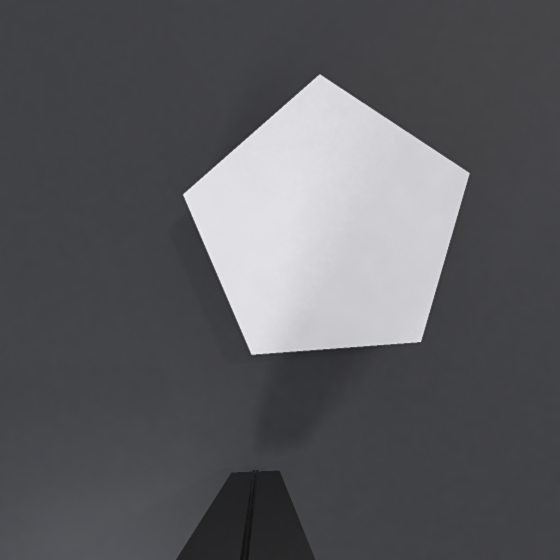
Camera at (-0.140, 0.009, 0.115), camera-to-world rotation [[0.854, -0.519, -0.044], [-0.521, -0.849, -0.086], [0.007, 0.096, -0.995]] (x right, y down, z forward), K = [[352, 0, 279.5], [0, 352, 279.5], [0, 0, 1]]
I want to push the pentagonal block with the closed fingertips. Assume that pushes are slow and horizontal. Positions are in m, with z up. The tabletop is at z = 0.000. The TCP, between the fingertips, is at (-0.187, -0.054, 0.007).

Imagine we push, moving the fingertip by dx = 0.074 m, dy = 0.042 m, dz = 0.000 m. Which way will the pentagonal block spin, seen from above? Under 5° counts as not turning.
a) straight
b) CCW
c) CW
b

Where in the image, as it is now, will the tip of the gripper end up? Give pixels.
(390, 255)

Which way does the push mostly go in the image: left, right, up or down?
up

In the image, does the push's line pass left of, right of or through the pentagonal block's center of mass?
Right of it

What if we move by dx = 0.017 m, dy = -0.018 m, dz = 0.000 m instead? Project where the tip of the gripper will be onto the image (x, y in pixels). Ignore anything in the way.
(328, 504)

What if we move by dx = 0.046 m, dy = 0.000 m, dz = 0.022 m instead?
(402, 455)
